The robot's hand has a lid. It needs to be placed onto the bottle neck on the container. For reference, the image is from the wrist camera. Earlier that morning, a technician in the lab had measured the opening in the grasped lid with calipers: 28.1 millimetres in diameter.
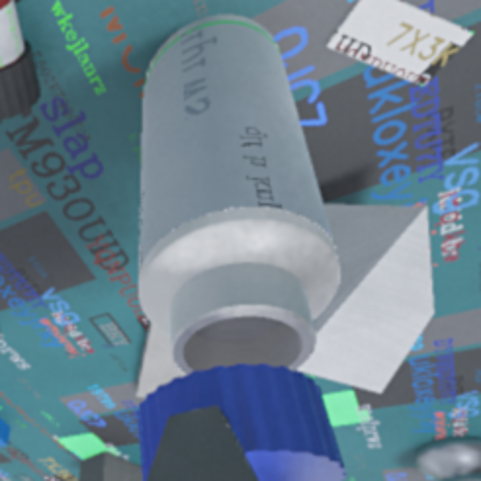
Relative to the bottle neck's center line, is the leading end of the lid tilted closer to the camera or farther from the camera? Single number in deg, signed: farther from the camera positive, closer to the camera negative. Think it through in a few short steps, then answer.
If it were straight, the lid would be seen about 60° from end-on
It's seen about 65° from end-on
Its back end leans 65 - 60 = 5° farther from the camera, so its leading end points closer to the camera
=> -5

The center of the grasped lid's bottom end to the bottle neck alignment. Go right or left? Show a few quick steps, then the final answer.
Leading end at [225, 408], bottle neck at [240, 351]
Gap along the axis ≈ 11.7 mm
Pushed straight on, it lands at [221, 359]
Its miss has a component of 20.4 px left
Scale that way ≈ 5.18 px/mm
Offset = 20.4 / 5.18 = 3.9 mm
=> Right

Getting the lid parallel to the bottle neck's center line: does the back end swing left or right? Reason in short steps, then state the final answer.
Leading end at [225, 408]
10 mm back along its center line: [234, 457]
If it were straight, that would be at [229, 455]
The difference has a component of 4.9 px right
At about 5.74 px/mm, that's 4.9 / 5.74 = 0.9 mm
Its back end leans asin(0.9 / 10) = 5° that way, so its leading end points left
=> Left

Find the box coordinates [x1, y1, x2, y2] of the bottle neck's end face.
[173, 309, 313, 386]
